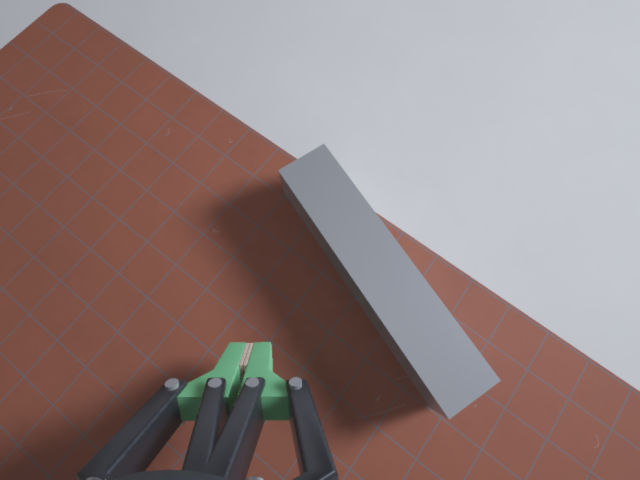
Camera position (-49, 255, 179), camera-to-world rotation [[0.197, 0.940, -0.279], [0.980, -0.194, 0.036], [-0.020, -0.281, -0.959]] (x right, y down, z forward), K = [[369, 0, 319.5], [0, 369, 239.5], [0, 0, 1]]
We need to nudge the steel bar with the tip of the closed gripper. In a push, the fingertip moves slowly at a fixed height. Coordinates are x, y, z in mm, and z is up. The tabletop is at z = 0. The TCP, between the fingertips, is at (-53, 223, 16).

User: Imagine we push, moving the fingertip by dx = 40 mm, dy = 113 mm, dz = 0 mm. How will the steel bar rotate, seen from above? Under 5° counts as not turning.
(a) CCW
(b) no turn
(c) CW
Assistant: a

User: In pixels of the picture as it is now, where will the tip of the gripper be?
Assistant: (538, 396)

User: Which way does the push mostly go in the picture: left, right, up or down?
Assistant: right

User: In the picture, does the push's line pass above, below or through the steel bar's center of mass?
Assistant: Below it
